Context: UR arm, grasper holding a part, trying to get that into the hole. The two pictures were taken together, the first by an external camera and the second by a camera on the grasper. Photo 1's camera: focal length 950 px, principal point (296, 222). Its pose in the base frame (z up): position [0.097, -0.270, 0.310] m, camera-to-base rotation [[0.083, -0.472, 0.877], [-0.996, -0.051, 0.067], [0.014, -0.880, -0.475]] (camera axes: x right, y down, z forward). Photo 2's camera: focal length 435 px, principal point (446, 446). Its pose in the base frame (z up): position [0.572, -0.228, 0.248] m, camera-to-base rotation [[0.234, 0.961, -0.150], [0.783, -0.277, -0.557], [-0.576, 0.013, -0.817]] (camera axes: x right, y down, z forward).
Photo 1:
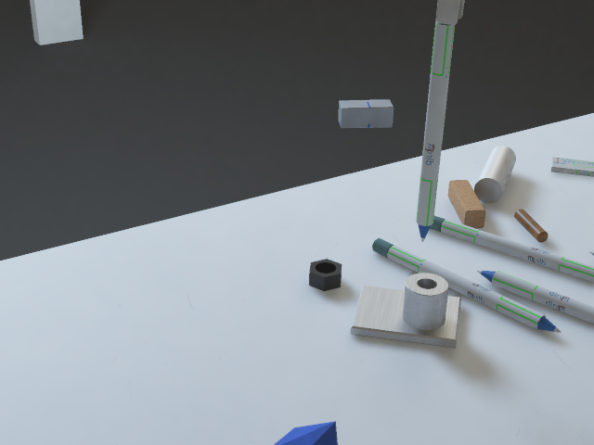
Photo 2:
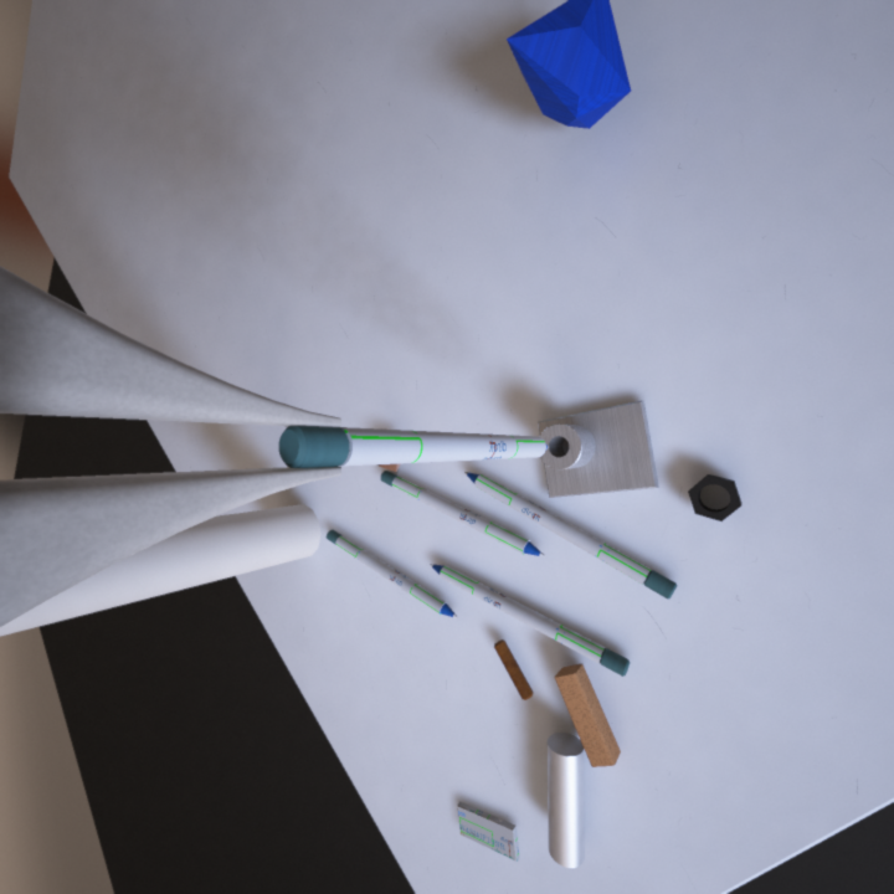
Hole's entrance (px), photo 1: (427, 283)
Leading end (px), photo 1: (422, 241)
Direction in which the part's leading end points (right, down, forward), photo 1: [-0.02, 0.87, 0.49]
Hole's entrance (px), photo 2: (558, 446)
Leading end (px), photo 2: (547, 446)
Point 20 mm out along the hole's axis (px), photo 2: (543, 447)
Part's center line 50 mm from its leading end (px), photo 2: (493, 446)
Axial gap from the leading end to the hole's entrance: 26.1 mm
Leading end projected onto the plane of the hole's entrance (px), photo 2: (567, 446)
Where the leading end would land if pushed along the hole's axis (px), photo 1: (419, 282)
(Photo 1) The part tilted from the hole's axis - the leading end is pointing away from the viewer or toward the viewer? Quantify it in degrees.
Away, 0.9°
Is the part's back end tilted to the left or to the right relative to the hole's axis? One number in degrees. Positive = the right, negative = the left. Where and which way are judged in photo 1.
0.8
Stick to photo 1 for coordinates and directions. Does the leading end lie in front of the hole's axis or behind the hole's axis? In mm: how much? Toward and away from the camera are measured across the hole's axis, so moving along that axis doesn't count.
Behind, 0.6 mm
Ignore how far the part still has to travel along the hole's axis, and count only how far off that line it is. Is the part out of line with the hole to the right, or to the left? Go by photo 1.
left
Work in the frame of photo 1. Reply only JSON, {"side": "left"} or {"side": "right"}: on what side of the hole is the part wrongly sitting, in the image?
{"side": "left"}
